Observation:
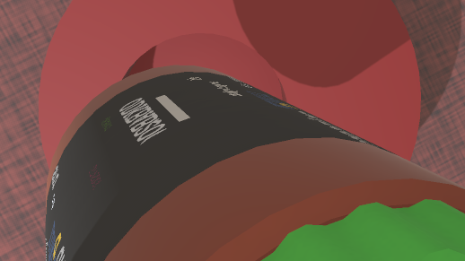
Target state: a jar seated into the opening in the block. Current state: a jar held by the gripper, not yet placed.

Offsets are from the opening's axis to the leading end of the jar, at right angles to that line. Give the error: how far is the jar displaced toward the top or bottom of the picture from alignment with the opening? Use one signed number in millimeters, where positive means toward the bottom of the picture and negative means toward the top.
-1 mm

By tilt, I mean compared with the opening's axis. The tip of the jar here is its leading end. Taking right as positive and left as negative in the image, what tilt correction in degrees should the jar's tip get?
15°

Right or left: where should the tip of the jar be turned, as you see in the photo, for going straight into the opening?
right

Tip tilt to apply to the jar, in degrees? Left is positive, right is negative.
-15°

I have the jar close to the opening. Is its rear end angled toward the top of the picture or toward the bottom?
Top

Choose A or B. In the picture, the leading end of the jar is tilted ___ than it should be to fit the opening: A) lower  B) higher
A

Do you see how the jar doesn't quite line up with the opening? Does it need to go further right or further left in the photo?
It needs to go further right.

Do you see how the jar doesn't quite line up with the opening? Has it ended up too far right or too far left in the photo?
It's ended up too far left.

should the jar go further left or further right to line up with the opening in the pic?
further right
